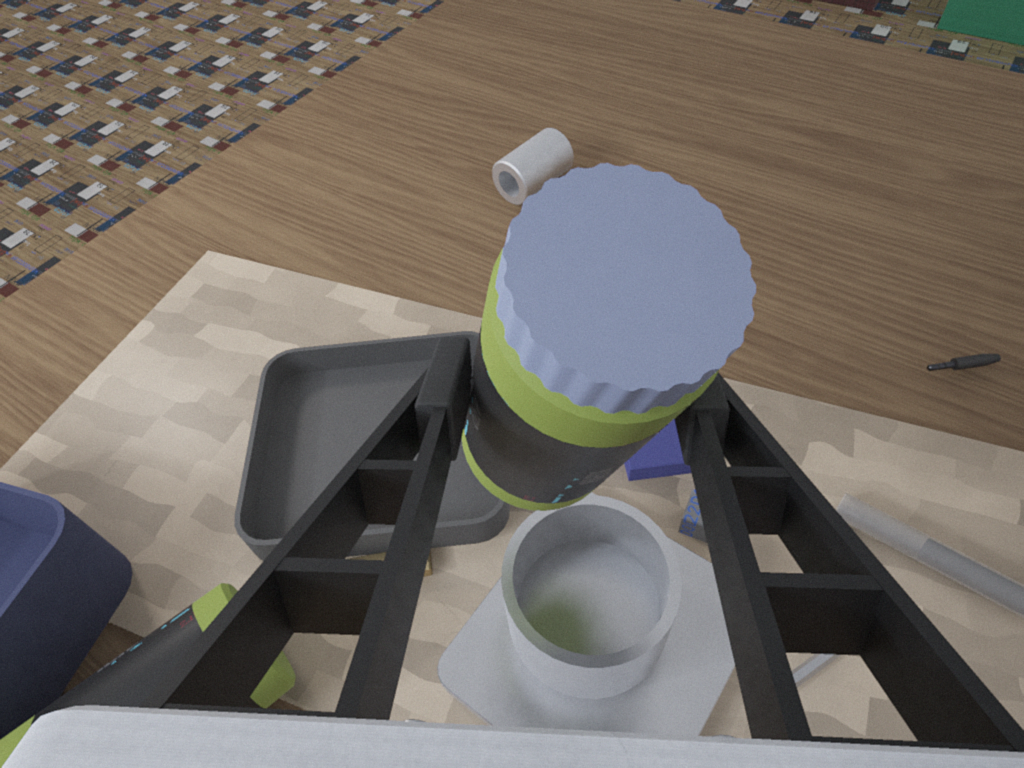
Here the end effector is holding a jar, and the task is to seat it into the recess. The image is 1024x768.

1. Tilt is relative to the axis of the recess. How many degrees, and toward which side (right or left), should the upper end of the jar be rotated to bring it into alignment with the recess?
11.5° to the left
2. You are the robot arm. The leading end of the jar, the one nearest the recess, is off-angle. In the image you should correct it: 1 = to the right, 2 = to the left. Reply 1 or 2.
1
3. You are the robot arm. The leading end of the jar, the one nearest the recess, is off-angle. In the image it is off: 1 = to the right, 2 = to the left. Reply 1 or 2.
2
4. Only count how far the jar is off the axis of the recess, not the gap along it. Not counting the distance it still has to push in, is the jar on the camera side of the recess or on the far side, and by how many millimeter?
On the far side, 22.4 mm.
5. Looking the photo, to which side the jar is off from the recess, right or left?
Left
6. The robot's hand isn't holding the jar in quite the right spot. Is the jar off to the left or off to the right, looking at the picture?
It's off to the left.
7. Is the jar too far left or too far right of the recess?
left
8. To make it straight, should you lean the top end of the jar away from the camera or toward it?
away
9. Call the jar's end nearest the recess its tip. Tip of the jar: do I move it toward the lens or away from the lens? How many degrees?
Toward the lens, 16.4°
